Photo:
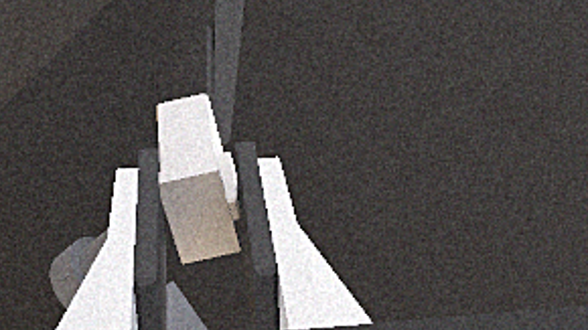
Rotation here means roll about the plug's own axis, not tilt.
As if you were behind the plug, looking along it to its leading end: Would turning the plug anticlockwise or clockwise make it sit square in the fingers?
Clockwise
